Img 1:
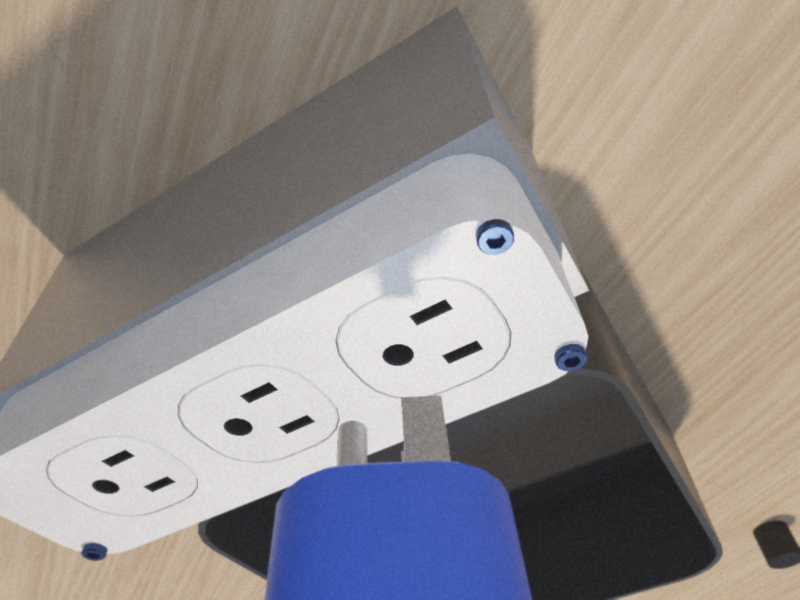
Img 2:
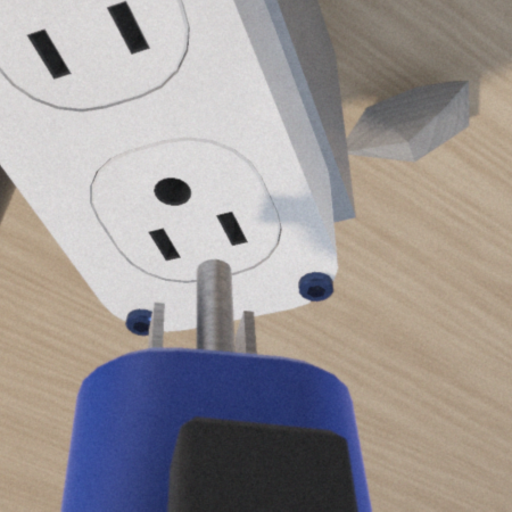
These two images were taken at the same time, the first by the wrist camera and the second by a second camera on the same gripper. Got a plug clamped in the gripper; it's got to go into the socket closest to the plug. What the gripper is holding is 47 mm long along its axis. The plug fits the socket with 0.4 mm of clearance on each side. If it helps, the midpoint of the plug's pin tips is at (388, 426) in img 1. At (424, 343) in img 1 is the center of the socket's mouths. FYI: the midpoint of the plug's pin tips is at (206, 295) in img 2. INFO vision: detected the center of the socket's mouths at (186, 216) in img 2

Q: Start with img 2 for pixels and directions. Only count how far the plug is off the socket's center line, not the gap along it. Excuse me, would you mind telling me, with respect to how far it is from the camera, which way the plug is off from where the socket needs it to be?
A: Too near the camera
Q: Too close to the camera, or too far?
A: Too close.
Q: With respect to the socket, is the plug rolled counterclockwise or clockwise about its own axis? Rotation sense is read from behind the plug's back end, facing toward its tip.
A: clockwise
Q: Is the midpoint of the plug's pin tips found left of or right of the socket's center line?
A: right
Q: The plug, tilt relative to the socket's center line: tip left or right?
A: left
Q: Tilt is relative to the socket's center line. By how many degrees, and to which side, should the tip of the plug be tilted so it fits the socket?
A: 5° to the right
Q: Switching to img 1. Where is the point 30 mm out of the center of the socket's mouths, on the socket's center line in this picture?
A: (436, 478)
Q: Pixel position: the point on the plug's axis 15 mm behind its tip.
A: (392, 506)
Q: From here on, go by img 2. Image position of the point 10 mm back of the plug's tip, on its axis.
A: (207, 357)
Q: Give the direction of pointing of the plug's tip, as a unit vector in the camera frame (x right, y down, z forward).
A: [-0.02, -0.66, 0.75]
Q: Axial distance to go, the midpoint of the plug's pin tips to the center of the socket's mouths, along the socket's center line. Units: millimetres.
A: 22.6 mm
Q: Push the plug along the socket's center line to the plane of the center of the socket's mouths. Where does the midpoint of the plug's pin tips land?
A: (216, 188)
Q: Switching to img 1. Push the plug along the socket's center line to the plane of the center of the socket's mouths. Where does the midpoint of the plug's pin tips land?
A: (385, 329)
